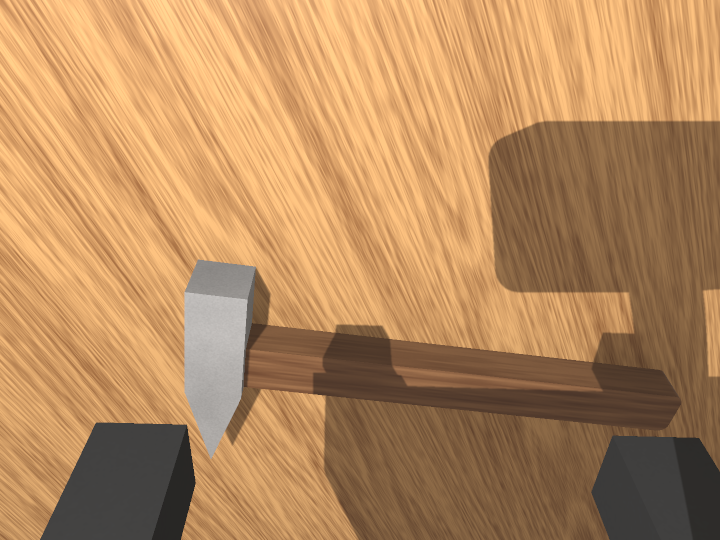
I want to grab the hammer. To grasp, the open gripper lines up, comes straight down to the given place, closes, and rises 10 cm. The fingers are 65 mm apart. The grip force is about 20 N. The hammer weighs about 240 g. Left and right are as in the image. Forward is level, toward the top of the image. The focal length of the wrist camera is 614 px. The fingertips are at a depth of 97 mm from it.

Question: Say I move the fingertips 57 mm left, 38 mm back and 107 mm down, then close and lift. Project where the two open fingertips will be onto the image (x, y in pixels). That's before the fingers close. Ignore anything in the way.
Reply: [111, 281] and [304, 287]

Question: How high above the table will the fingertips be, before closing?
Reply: 15 mm

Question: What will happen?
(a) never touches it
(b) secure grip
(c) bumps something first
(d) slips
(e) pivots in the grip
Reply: b

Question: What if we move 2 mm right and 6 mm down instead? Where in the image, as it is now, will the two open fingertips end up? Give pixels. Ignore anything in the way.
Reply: [211, 427] and [601, 437]

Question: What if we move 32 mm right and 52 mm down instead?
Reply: [383, 273] and [663, 282]

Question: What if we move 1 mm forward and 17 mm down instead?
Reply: [212, 376] and [571, 387]

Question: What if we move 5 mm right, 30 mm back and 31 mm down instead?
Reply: [264, 434] and [549, 441]

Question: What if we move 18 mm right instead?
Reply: [306, 453] and [712, 463]

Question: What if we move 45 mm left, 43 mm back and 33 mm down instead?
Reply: [61, 466] and [332, 473]

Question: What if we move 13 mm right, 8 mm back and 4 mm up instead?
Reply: [277, 508] and [679, 517]
